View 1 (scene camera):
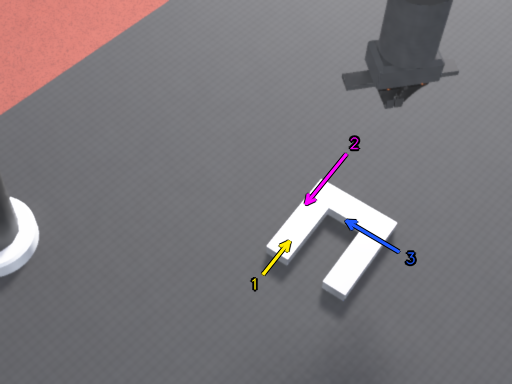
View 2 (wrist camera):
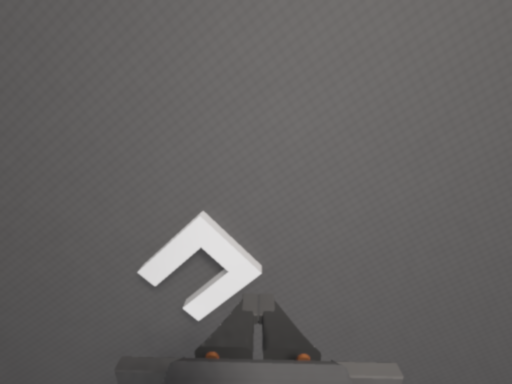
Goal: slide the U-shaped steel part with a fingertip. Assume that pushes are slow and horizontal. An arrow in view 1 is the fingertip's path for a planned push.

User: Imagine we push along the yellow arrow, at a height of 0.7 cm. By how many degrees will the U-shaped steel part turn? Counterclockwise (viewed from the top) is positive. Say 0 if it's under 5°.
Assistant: -12

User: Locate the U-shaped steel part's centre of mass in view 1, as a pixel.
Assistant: (335, 233)
